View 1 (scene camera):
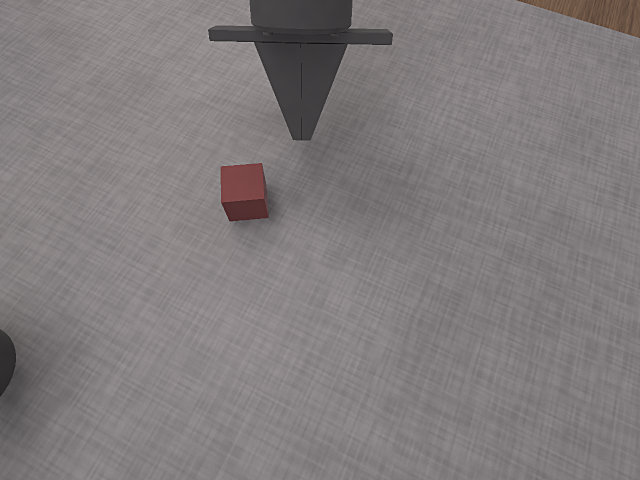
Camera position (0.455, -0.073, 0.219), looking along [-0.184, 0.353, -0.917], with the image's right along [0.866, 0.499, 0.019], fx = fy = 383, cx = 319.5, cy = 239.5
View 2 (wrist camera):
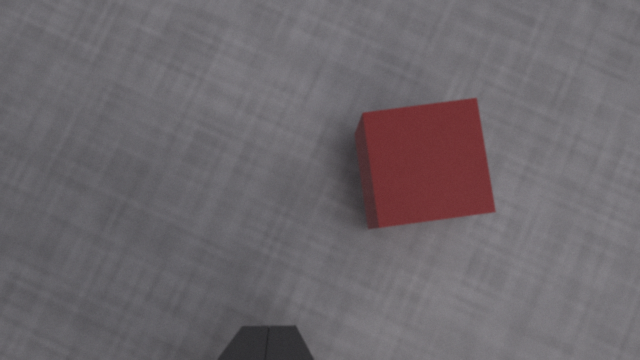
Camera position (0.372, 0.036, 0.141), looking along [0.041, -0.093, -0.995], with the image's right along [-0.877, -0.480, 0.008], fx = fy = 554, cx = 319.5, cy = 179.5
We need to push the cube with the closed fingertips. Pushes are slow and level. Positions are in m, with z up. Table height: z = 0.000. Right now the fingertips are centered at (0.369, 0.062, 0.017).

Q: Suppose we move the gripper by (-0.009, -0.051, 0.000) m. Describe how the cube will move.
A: It slides along with almost no turn.
